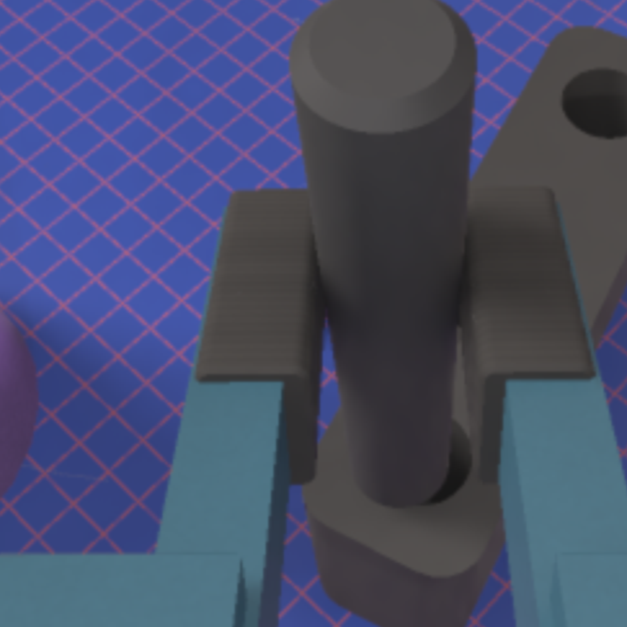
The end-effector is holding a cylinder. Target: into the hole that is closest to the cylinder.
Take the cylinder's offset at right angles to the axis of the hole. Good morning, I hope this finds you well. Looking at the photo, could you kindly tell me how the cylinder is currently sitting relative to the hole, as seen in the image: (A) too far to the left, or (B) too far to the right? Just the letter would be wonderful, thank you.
A
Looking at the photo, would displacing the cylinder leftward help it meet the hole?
No
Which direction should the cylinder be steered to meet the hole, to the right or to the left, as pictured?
It should be steered to the right.
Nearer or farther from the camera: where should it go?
farther
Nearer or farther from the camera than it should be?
nearer
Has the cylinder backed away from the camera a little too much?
No
